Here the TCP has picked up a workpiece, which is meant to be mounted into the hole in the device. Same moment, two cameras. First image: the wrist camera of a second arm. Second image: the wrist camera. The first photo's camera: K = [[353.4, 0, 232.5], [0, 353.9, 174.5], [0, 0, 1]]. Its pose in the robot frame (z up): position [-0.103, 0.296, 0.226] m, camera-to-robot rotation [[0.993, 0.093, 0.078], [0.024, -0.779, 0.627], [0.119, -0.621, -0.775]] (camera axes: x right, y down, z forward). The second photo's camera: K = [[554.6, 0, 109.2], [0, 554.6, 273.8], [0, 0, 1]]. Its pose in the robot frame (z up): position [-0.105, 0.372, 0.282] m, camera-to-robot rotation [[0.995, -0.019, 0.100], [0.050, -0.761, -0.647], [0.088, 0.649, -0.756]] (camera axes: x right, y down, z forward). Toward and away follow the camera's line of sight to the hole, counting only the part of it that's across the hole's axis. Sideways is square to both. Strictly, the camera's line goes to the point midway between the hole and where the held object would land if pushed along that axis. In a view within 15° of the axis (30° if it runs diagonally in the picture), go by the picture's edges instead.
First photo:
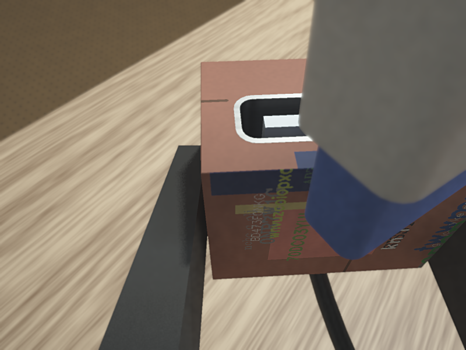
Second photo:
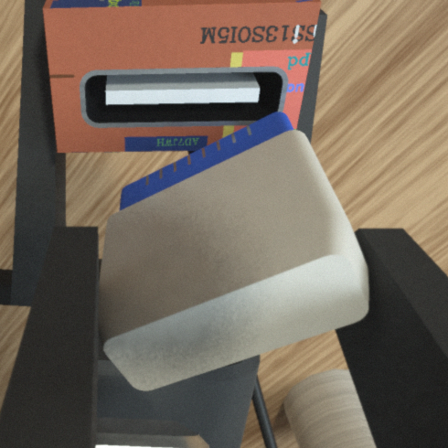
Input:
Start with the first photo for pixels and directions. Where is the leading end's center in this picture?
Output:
(423, 173)
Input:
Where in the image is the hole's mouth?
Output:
(353, 114)
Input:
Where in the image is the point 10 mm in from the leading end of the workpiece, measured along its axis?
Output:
(461, 105)
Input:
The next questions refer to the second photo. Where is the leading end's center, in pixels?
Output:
(205, 168)
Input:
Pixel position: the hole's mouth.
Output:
(182, 98)
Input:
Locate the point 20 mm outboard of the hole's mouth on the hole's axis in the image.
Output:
(192, 155)
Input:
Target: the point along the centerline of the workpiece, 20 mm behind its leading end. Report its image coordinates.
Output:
(214, 230)
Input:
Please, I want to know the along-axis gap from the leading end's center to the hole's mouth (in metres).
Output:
0.0014
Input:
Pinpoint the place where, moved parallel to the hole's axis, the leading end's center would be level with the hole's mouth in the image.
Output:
(204, 164)
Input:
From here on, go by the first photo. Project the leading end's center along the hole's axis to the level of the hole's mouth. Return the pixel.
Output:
(418, 180)
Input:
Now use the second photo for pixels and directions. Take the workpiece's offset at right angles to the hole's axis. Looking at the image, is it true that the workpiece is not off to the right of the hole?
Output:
No
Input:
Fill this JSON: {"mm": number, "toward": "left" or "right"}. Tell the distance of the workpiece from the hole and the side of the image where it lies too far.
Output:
{"mm": 1.6, "toward": "right"}
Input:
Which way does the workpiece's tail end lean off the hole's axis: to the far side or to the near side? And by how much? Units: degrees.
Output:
2 degrees to the near side
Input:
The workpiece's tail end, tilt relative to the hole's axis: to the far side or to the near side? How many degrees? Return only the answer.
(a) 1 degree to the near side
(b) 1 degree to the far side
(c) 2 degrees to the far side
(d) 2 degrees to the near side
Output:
d
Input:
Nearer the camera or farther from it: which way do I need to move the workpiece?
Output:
Nearer the camera.
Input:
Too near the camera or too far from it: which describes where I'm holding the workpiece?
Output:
Too far from it.
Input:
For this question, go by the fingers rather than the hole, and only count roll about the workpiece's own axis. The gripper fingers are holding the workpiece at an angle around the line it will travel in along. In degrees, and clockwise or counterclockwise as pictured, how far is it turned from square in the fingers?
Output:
31 degrees, counterclockwise
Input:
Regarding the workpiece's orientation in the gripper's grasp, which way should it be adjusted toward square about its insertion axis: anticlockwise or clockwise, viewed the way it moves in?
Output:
Clockwise
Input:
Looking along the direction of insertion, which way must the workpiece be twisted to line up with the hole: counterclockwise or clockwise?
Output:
clockwise
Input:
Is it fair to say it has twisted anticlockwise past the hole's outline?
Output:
Yes
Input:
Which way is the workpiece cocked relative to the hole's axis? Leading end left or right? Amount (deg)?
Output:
1 degree right
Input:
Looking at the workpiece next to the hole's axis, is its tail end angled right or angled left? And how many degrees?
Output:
1 degree left
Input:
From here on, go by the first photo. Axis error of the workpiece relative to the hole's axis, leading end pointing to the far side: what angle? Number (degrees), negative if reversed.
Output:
0
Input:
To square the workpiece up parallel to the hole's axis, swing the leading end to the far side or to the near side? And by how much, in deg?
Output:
0 degrees
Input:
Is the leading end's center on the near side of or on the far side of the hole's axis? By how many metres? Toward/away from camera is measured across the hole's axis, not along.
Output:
0.0076 m to the near side
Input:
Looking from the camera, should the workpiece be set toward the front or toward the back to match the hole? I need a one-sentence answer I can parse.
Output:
It should be set toward the back.
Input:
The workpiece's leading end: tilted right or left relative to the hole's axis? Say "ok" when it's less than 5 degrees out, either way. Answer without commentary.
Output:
ok
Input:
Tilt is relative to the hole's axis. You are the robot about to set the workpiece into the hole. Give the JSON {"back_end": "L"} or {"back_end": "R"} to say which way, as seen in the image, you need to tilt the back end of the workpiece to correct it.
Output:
{"back_end": "R"}
